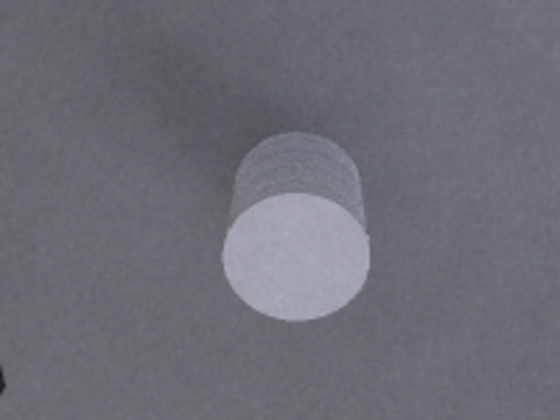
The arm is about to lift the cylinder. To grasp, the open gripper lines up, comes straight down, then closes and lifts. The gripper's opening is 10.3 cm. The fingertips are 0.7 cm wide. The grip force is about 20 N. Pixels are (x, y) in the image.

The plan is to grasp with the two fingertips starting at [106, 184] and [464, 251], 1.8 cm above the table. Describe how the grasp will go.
It's held firmly, and lifts cleanly.
